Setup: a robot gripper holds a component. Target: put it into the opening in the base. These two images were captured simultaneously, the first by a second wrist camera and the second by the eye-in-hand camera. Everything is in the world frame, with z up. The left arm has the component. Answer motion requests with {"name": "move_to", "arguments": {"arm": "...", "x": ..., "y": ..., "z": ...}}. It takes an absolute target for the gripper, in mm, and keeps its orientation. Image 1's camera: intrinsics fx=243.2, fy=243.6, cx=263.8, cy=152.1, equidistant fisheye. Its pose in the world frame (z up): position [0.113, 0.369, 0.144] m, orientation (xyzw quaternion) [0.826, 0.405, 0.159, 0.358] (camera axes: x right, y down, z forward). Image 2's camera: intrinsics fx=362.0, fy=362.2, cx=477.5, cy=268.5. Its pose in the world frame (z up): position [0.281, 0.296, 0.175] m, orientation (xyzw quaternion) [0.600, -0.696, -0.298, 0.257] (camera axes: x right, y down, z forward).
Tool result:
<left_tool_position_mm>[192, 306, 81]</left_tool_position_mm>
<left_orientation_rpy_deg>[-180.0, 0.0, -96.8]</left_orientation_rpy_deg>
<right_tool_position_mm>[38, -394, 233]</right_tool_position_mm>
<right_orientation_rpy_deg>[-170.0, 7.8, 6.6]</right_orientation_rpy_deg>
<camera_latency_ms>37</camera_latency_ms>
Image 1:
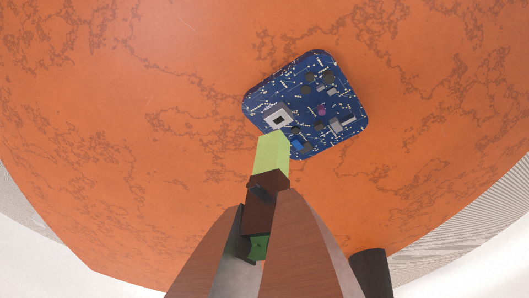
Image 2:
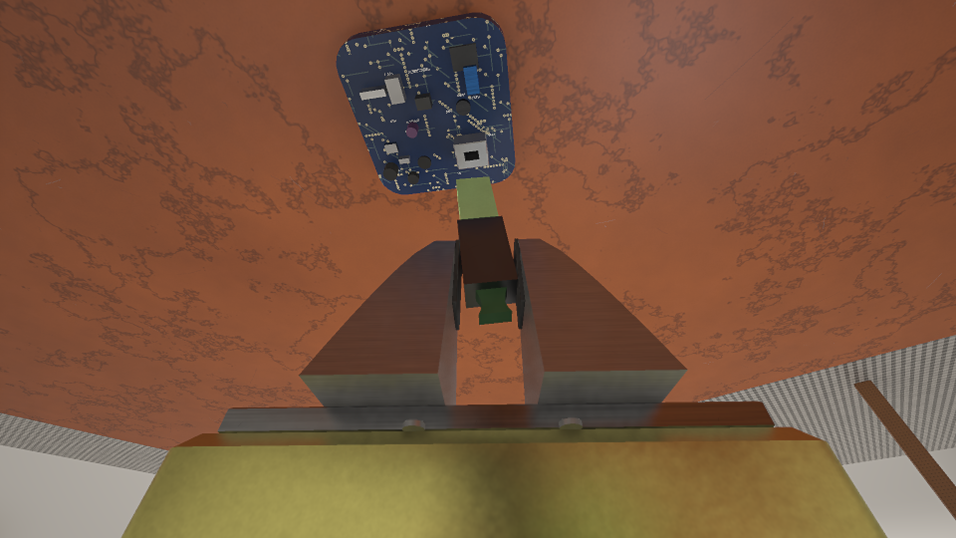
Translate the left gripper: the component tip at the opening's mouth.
{"name": "move_to", "arguments": {"arm": "left", "x": 196, "y": 305, "z": 67}}
